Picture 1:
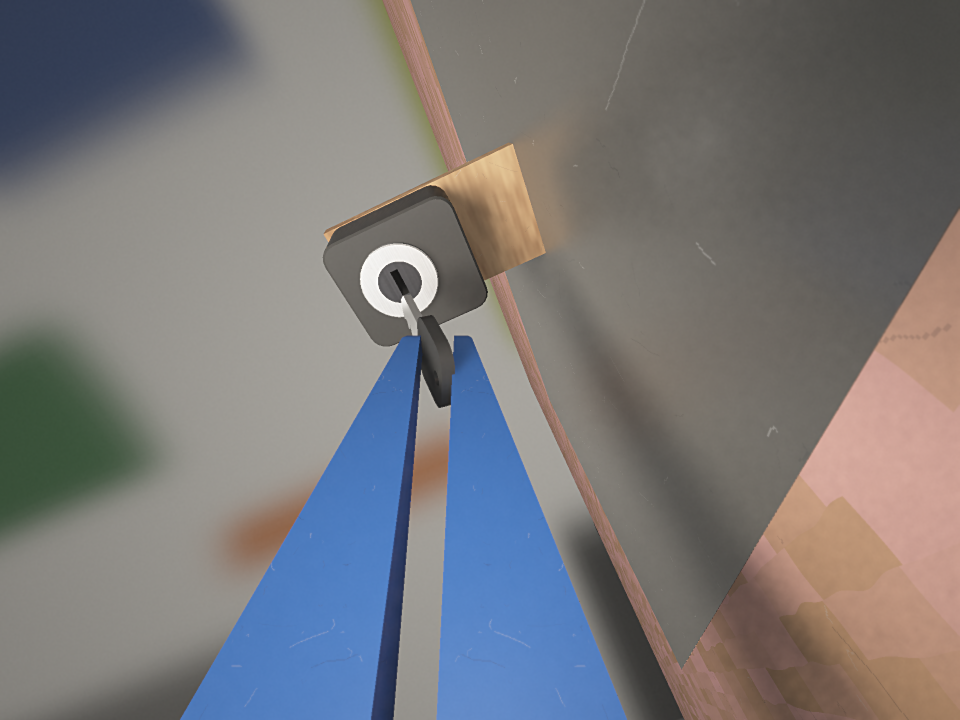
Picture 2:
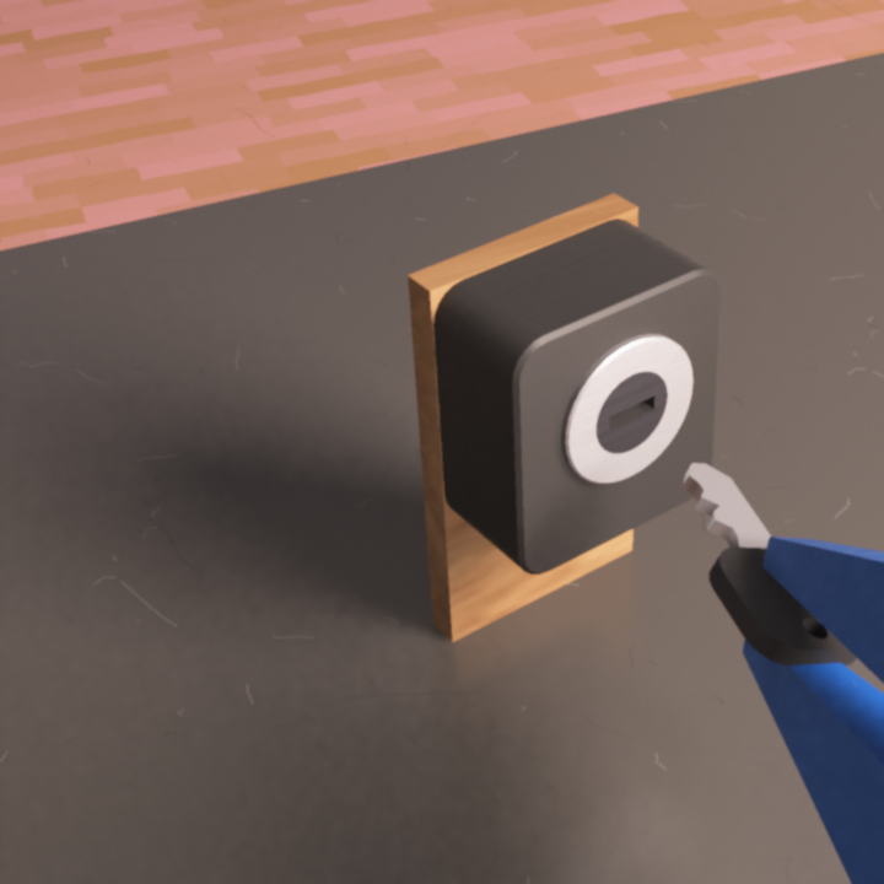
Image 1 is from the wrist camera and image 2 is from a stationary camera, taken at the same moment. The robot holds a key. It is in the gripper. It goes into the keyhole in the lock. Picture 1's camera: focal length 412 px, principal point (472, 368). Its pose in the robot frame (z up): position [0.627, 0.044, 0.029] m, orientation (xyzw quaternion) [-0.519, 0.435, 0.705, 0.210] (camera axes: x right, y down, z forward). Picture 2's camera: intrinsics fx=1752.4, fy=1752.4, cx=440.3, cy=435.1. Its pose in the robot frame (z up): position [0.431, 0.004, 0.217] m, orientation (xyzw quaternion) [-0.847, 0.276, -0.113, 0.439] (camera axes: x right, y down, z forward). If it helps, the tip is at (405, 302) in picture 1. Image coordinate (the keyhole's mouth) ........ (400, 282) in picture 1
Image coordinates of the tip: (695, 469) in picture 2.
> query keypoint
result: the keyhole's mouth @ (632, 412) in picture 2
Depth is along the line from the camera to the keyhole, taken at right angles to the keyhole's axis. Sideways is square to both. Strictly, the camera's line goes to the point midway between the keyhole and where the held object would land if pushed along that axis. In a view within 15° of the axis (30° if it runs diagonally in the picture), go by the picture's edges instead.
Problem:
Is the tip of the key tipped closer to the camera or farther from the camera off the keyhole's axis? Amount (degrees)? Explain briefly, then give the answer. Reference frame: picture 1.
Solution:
Tip at (405, 302)
30 mm back along its center line: (435, 362)
If it were straight, that would be at (407, 350)
The difference has a component of 15.3 px farther from the camera
At about 3.36 px/mm, that's 15.3 / 3.36 = 4.6 mm
Its rear end leans asin(4.6 / 30) = 9° that way, so its tip points closer to the camera
Final answer: 9° closer
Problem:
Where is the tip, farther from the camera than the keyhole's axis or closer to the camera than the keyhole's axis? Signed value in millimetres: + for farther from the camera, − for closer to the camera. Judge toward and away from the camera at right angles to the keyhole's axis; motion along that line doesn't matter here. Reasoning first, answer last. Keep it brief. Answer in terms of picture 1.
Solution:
Picture 1: tip at (405, 302), keyhole at (400, 282)
Picture 2: tip at (695, 469), keyhole at (632, 412)
Let g be the gap along the axis, d the offset away from picture 1's camera, and s the offset to the right in picture 1
s ≈ 1.4 mm
In picture 1 it looks 6.1 mm out along the axis: 0.35 g + 0.94 d - 0.01 s = 6.1
In picture 2 it looks 13.1 mm out along the axis: 0.78 g - 0.57 d + 0.24 s = 13.1
Solving: g = 16.6 mm, d = 0.3 mm
Final answer: 0.3
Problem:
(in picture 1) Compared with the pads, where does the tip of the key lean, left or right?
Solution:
Left
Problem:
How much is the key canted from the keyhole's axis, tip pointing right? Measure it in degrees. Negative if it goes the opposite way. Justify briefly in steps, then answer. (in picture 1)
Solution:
Tip at (405, 302)
30 mm back along its center line: (435, 362)
If it were straight, that would be at (407, 350)
The difference has a component of 28.2 px right
At about 3.93 px/mm, that's 28.2 / 3.93 = 7.2 mm
Its rear end leans asin(7.2 / 30) = 14° that way, so its tip points left
Final answer: -14
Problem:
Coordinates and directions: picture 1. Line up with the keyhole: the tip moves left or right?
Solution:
Left
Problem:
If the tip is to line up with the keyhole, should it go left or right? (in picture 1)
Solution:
Left
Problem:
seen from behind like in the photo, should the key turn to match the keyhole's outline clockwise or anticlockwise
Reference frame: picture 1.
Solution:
anticlockwise
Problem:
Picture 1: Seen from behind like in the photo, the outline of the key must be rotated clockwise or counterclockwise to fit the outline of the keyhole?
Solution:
counterclockwise
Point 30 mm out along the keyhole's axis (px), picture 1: (401, 320)
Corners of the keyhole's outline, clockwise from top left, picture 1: (389, 272), (397, 268), (409, 292), (402, 295)
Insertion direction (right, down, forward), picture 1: [-0.16, -0.53, 0.83]
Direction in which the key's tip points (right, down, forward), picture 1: [-0.38, -0.63, 0.68]
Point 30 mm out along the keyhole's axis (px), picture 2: (760, 503)
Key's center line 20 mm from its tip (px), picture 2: (756, 559)
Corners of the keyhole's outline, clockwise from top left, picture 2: (609, 416), (654, 395), (654, 409), (609, 430)
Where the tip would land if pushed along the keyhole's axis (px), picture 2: (627, 420)
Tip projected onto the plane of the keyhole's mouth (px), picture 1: (404, 283)
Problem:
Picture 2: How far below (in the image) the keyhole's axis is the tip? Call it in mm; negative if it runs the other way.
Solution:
1.4
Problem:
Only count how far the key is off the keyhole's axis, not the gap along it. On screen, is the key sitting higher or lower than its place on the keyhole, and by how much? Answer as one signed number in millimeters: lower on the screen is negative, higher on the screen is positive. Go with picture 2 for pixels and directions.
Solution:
-1.4 mm
